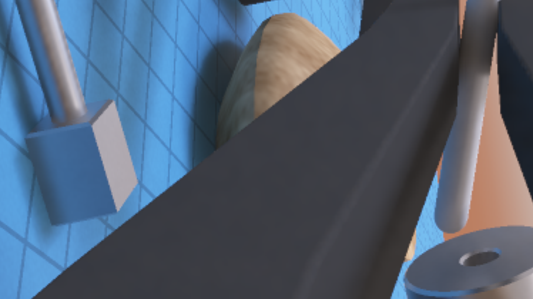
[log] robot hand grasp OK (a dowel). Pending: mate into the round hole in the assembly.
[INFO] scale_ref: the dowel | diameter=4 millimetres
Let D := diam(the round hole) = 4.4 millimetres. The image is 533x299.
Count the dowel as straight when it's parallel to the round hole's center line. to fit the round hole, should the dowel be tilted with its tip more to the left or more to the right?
right
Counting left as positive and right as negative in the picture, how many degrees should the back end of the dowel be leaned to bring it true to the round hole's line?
20°
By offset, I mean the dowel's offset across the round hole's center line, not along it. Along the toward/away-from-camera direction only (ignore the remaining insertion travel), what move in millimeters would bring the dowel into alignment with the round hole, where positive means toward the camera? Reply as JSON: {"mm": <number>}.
{"mm": 2.0}
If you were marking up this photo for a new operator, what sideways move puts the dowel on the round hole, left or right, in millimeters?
Right, 3.1 mm
